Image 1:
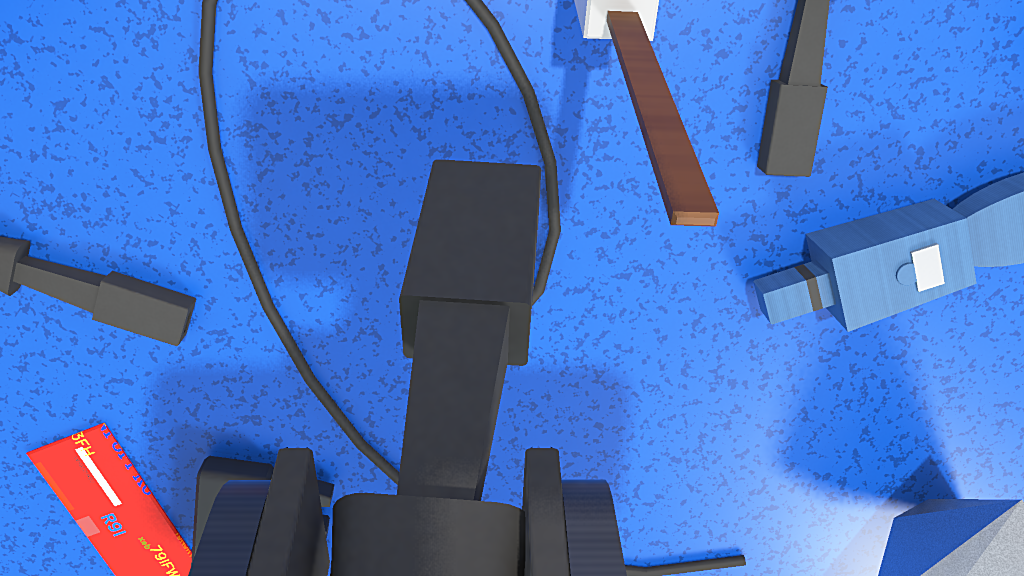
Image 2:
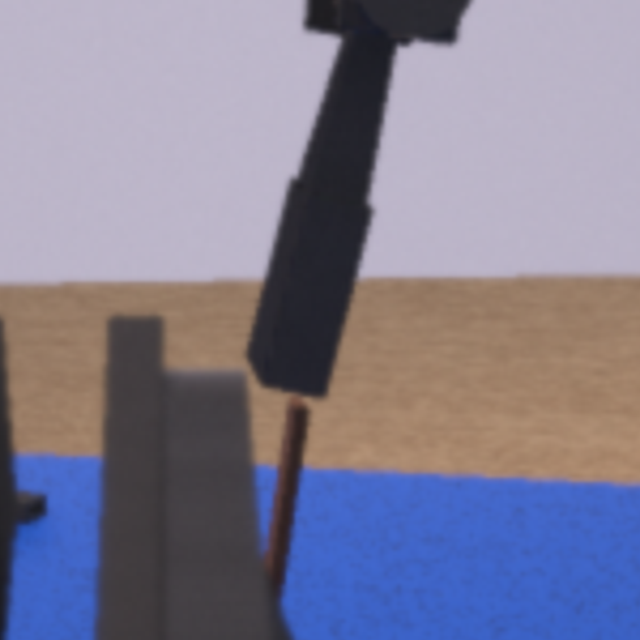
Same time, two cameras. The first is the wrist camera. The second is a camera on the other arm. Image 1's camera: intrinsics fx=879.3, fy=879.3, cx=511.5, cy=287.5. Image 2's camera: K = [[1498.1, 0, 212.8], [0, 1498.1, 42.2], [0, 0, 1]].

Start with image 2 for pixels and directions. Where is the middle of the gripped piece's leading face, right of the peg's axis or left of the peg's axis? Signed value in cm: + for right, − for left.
-0.2

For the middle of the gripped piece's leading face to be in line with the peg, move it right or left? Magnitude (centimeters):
right, 0.2 cm

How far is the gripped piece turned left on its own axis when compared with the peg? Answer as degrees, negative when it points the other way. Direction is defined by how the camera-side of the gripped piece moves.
-1

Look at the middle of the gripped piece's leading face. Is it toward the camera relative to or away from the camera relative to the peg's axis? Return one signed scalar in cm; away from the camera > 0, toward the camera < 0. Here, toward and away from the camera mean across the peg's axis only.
-2.5

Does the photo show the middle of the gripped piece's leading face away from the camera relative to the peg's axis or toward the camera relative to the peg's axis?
toward

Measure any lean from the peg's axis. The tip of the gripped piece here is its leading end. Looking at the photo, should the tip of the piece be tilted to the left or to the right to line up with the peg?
To the right.

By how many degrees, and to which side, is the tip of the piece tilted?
6° to the left

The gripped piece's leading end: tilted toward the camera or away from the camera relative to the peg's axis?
away

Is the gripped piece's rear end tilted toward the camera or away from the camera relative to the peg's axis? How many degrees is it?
toward, 4°
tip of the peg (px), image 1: [695, 221]
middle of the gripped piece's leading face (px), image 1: [486, 191]
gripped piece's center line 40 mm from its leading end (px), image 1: [433, 536]
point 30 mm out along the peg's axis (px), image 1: [763, 409]
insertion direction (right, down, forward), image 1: [-0.03, -0.60, 0.80]
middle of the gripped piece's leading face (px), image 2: [283, 378]
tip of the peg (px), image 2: [299, 400]
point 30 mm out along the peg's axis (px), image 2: [336, 156]
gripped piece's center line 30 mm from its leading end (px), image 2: [353, 104]
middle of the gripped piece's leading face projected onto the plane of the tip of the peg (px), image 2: [274, 442]
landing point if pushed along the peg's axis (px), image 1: [486, 158]

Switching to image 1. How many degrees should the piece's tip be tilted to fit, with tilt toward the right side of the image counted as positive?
-6°

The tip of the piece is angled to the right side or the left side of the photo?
It is angled to the right side.
